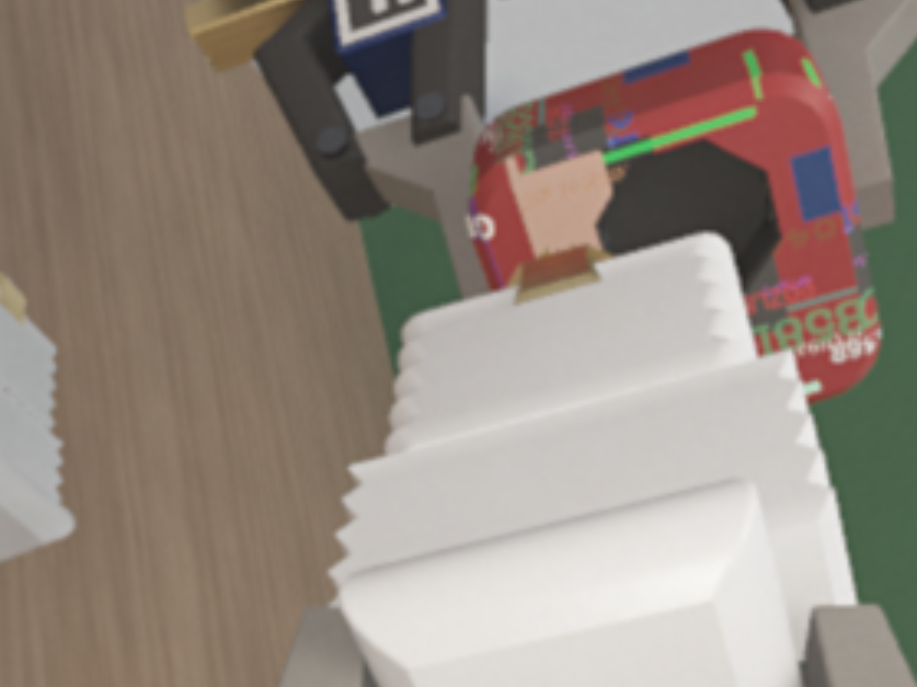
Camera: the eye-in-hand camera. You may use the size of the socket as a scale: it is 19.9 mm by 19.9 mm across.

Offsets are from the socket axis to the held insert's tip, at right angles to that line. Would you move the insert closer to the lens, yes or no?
Yes
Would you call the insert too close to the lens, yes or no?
No
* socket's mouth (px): (688, 231)
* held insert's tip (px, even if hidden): (575, 311)
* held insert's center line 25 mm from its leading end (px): (580, 422)
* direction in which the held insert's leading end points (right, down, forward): [0.03, -0.63, 0.78]
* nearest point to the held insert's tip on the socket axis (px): (695, 266)
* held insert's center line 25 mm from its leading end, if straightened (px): (580, 422)
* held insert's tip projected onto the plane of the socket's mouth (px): (573, 275)
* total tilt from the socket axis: 0.0°
